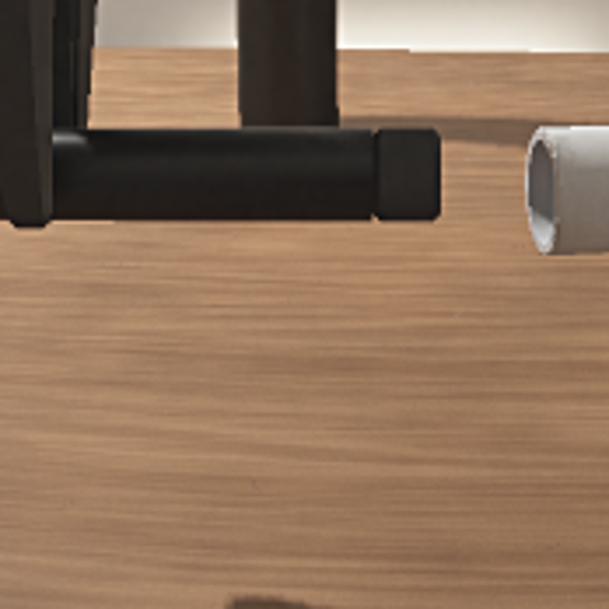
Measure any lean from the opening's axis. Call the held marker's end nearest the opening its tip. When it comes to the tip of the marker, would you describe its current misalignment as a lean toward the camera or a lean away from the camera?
Toward
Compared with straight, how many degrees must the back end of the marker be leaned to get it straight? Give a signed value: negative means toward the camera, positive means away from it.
-8°
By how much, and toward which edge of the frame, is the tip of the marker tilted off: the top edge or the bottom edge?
2° toward the bottom edge
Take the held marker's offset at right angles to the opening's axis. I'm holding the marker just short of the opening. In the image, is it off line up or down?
up
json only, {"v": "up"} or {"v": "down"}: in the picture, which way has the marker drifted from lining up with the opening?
{"v": "up"}
